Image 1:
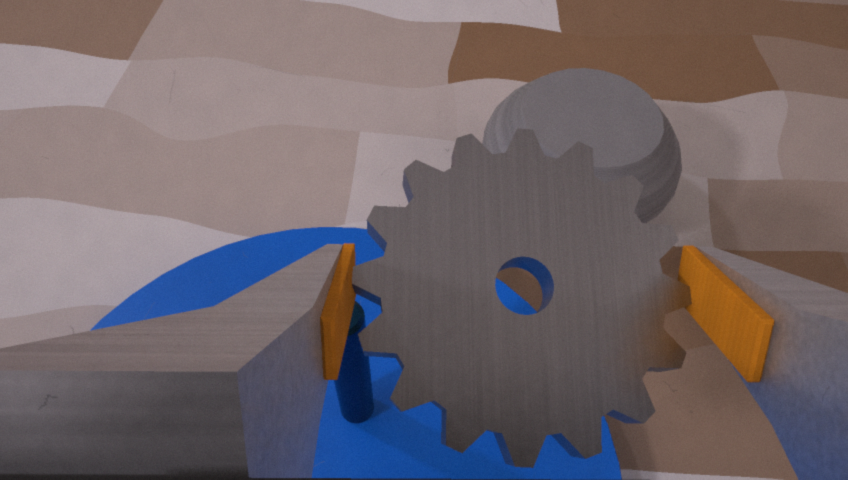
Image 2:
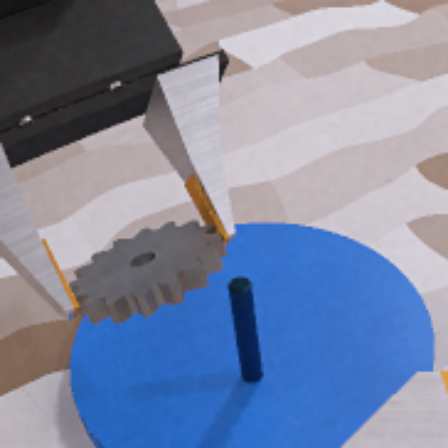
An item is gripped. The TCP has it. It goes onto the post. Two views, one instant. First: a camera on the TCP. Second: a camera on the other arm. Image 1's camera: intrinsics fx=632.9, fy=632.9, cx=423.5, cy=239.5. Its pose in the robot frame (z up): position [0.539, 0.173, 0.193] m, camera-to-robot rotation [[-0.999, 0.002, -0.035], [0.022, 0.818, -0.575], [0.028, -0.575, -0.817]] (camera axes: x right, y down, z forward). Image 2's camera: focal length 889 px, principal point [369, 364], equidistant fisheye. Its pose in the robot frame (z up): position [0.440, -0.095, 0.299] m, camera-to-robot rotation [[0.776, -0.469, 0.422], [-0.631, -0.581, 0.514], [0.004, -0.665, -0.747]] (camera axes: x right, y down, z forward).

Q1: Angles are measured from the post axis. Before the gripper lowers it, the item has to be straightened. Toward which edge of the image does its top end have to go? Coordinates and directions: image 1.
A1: Left
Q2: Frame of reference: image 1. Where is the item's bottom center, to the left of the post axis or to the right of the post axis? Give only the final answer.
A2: Right
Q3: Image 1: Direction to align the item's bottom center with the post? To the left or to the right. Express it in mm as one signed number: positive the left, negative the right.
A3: 31.2
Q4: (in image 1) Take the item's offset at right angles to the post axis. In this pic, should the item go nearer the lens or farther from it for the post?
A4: Farther
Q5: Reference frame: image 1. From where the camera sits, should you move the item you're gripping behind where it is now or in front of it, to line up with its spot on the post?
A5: Behind
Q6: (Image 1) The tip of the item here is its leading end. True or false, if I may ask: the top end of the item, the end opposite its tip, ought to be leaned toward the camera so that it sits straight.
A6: False
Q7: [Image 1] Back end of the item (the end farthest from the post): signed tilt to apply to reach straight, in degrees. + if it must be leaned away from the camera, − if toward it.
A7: 19°
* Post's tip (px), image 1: [342, 314]
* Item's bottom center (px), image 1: [515, 294]
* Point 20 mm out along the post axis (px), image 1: [333, 258]
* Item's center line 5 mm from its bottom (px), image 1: [521, 288]
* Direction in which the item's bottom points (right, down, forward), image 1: [-0.07, 0.28, 0.96]
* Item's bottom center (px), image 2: [150, 278]
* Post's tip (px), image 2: [239, 283]
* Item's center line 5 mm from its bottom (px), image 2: [145, 265]
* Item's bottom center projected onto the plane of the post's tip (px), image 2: [158, 313]
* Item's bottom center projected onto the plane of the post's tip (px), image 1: [502, 338]
